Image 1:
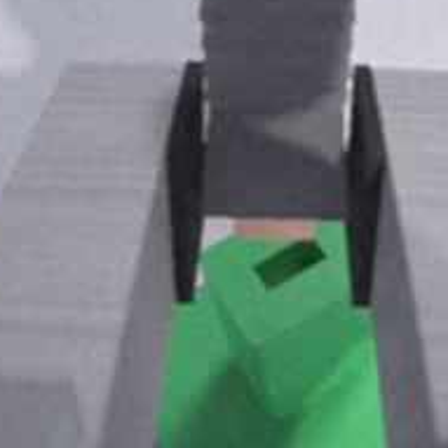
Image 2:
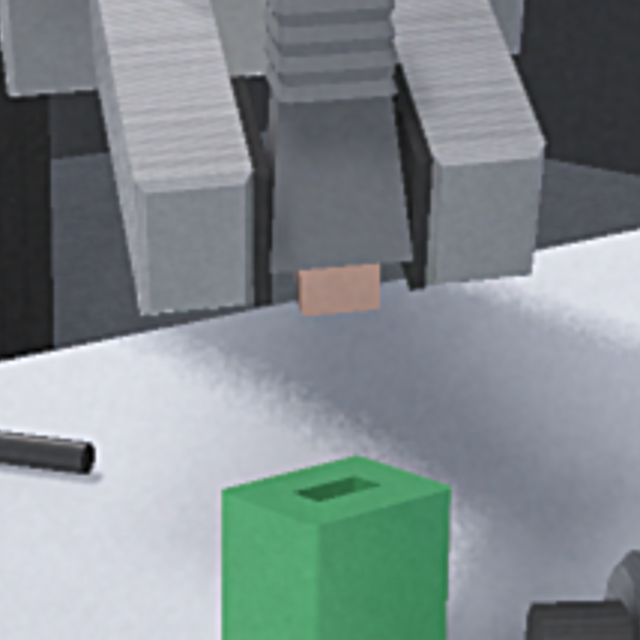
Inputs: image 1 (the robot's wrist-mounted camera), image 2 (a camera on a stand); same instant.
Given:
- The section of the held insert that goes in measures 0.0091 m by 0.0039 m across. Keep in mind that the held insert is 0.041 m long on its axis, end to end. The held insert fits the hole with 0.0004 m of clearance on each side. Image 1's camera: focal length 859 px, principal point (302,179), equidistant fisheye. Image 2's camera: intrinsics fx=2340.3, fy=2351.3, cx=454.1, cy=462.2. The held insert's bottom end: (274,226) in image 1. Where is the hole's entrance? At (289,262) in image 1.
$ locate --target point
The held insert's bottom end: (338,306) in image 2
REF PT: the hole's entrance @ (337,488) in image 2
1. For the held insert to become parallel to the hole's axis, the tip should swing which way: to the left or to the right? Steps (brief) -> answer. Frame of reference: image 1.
Tip at (274,226)
30 mm back along its center line: (277,35)
If it were straight, that would be at (251,73)
The difference has a component of 31.7 px to the right
At about 11.1 px/mm, that's 31.7 / 11.1 = 2.9 mm
Its back end leans asin(2.9 / 30) = 6° that way, so its tip points to the left
Answer: Right
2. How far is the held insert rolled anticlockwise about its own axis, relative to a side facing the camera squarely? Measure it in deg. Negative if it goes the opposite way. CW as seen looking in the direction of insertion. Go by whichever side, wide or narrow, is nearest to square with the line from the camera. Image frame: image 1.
-1
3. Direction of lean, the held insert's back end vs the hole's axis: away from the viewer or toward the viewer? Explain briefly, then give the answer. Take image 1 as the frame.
If it were straight, the held insert would be seen about 27° from end-on
It's seen about 36° from end-on
Its back end leans 36 - 27 = 9° away from the viewer, so its tip points toward the viewer
Answer: Away
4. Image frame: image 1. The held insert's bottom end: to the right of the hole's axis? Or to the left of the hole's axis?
Left
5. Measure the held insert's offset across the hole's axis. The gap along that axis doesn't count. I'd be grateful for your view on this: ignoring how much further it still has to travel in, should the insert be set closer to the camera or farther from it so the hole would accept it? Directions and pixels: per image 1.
farther
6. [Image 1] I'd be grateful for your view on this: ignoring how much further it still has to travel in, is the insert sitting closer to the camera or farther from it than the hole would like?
closer
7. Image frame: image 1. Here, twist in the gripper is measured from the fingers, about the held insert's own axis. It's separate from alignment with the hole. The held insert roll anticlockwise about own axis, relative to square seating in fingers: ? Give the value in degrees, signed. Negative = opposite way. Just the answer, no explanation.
0
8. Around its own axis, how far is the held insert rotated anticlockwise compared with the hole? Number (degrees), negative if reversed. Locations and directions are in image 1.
-32
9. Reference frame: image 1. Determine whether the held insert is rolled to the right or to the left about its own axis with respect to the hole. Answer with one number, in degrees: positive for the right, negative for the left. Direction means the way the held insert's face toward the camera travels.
-32
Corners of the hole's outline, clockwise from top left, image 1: (251,266), (310,232), (327,257), (268,292)
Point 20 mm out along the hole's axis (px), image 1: (280,194)
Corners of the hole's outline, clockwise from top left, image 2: (291,492), (354,475), (382,485), (318,502)
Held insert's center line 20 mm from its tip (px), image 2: (332,139)
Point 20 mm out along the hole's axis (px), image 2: (339,319)
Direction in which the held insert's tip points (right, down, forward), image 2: [0.01, 0.89, 0.45]
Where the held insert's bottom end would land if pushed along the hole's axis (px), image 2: (335,476)
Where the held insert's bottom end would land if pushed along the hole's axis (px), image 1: (285,291)
